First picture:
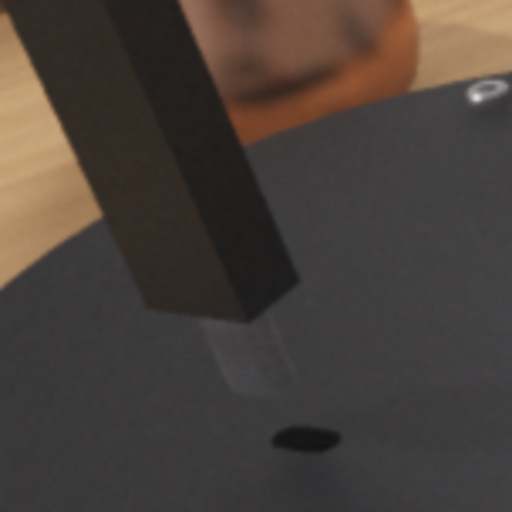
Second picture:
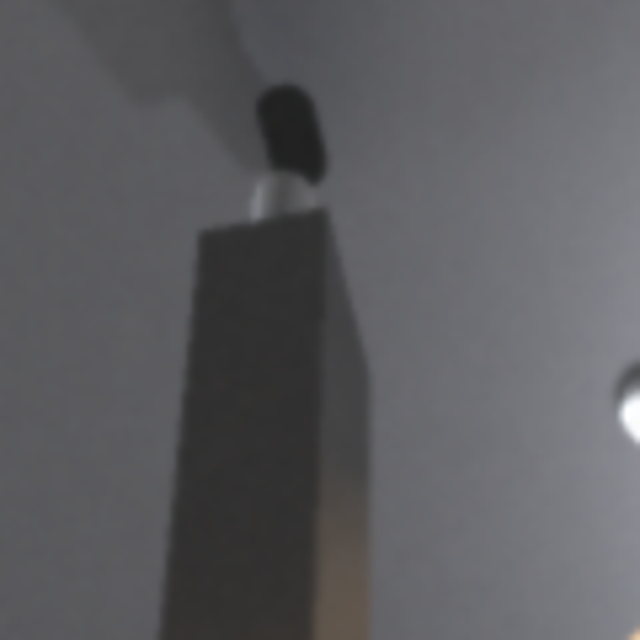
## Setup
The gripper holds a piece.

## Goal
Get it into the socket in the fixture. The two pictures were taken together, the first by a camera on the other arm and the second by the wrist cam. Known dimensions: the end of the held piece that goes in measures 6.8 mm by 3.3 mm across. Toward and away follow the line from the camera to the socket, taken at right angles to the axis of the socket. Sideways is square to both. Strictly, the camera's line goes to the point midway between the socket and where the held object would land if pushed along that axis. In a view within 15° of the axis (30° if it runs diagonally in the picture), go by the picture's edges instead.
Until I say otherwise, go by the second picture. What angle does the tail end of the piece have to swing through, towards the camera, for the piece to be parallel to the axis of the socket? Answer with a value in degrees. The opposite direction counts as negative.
0.2

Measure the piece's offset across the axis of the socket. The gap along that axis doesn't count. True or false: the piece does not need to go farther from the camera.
True

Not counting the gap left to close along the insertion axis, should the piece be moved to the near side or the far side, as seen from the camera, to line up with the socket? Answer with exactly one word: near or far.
near

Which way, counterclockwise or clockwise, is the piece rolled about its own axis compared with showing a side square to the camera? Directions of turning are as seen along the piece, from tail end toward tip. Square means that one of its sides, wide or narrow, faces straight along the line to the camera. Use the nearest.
Counterclockwise
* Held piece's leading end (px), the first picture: x=266, y=386
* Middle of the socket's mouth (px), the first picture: x=306, y=439
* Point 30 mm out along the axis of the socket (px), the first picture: x=171, y=146
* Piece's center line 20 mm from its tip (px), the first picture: x=177, y=191
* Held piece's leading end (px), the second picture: x=290, y=221
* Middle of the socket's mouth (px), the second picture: x=292, y=137
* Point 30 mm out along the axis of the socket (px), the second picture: x=285, y=412
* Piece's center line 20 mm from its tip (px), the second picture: x=281, y=409
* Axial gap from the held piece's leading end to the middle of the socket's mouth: 5 mm
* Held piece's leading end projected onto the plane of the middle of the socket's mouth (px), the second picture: x=291, y=181
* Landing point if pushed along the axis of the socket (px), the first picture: x=286, y=430
